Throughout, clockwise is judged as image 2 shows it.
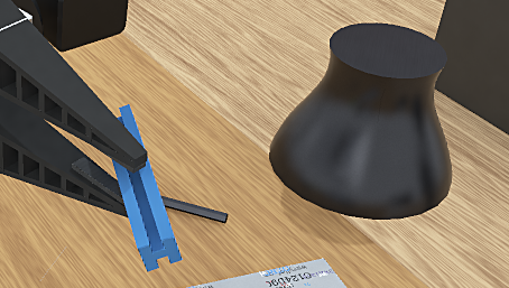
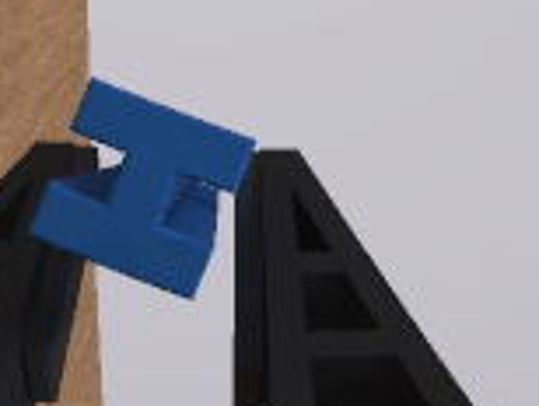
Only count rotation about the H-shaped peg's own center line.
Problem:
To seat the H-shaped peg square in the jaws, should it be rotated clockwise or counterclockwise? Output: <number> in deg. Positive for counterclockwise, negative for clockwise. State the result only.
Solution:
20
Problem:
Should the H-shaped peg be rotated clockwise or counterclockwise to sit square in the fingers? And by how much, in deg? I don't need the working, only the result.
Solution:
20° counterclockwise
